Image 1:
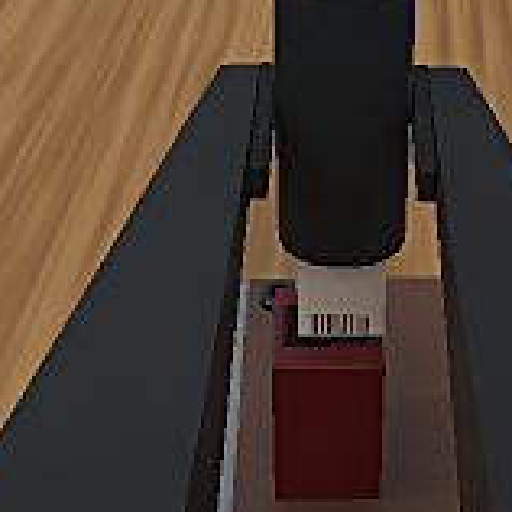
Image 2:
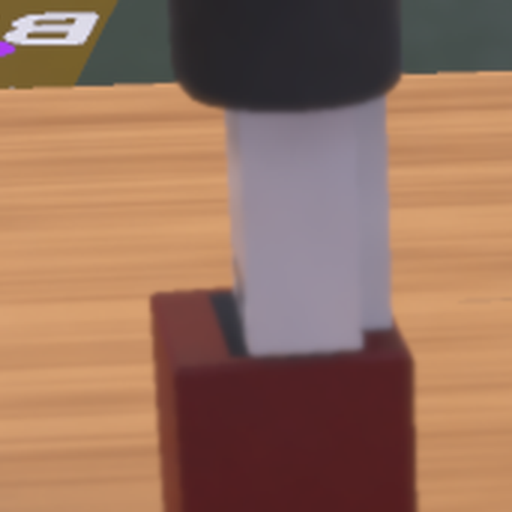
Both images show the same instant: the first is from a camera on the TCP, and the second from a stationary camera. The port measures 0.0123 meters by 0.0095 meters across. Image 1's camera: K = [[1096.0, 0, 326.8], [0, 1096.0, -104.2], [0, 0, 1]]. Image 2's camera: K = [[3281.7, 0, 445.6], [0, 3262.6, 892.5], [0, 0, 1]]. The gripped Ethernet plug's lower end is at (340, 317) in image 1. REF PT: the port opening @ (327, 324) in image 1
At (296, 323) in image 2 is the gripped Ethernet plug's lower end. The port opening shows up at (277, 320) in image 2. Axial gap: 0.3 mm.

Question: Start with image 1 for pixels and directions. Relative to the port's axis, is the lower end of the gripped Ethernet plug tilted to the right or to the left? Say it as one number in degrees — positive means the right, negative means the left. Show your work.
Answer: Lower end at (340, 317)
50 mm back along its center line: (344, 3)
If it were straight, that would be at (344, 3)
The difference has a component of 0.0 px to the right
At about 8.44 px/mm, that's 0.0 / 8.44 = 0.0 mm
Its top leans asin(0.0 / 50) = 0° that way
=> 0
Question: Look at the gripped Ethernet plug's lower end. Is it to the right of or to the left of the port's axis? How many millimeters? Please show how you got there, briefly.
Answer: Lower end at (340, 317), port at (327, 324)
Gap along the axis ≈ 0.3 mm
Pushed straight in, it lands at (340, 319)
Its miss has a component of 13.2 px to the right
Scale that way ≈ 7.27 px/mm
Offset = 13.2 / 7.27 = 1.8 mm
=> right, 1.8 mm
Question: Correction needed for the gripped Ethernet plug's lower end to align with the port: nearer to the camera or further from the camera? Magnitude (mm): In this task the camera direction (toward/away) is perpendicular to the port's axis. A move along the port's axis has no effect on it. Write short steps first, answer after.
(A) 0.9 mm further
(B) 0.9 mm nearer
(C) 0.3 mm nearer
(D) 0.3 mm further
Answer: Image 1: lower end at (340, 317), port at (327, 324)
Image 2: lower end at (296, 323), port at (277, 320)
Let g be the gap along the axis, d the offset away from image 1's camera, and s the offset to the right in image 1
s ≈ 1.8 mm
In image 1 it looks 0.9 mm out along the axis: 0.69 g + 0.72 d - 0.01 s = 0.9
In image 2 it looks 1.1 mm across the axis (right is positive): 1.0 d + 0.09 s = 1.1
Solving: g = 0.4 mm, d = 0.9 mm
=> B
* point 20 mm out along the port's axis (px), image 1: (328, 210)
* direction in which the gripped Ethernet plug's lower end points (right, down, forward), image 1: [0.00, 0.91, 0.42]
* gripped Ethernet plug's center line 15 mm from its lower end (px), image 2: (286, 76)
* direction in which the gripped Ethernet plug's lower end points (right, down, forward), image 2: [0.02, 0.88, 0.48]
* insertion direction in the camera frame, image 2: [0.02, 0.88, 0.48]
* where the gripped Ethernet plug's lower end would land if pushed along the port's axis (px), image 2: (296, 328)
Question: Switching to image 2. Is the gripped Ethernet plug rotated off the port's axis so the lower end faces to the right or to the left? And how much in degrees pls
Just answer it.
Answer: 0°
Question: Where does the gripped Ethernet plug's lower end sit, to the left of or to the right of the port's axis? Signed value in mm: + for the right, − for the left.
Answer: +1.1
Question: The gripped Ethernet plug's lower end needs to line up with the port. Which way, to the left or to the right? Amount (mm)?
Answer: left, 1.1 mm
